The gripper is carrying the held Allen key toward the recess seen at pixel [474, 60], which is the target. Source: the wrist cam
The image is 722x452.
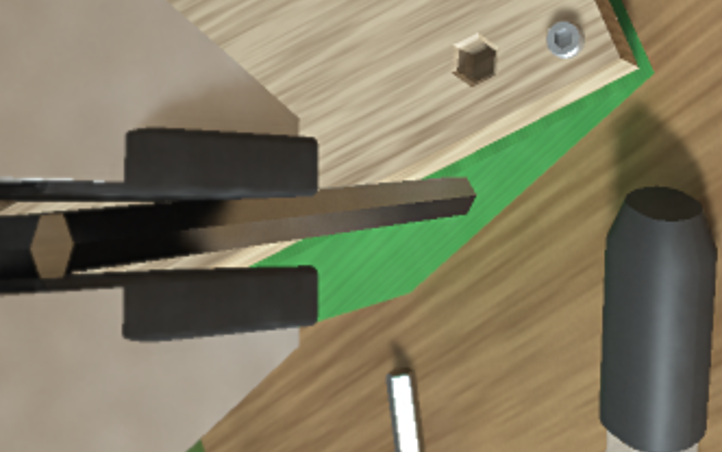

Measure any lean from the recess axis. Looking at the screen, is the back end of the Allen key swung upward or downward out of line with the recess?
downward
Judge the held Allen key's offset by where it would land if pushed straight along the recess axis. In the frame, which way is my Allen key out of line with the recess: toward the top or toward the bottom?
bottom
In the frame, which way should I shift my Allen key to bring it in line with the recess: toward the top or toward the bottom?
top
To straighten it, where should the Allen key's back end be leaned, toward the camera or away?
It should be leaned away from the camera.
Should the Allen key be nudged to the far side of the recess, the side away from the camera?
Yes
